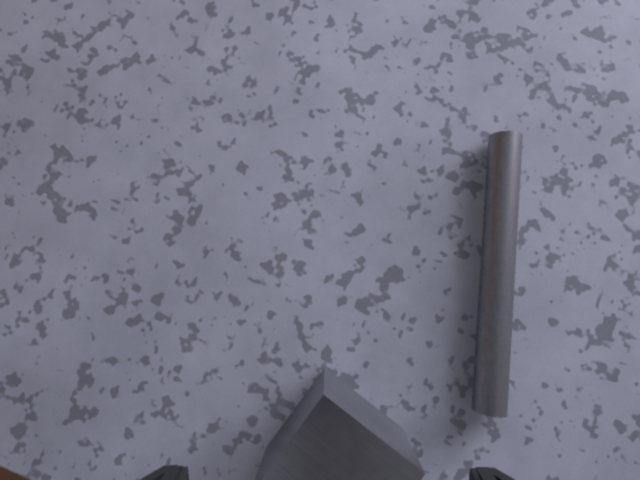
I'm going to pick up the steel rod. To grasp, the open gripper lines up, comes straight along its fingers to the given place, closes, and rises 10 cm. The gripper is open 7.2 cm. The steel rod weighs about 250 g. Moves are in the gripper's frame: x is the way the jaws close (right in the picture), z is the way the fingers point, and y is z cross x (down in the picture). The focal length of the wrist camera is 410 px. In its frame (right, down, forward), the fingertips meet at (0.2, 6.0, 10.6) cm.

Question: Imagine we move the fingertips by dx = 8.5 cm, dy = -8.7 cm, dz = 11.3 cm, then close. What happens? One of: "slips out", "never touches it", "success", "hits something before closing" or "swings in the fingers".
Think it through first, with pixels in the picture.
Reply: Open fingertips: (431, 127) and (586, 126)
Their height above the table: 3.7 cm
Way in: clear.
Between the pads: nothing. They close 2.1 cm short of it.
Answer: never touches it
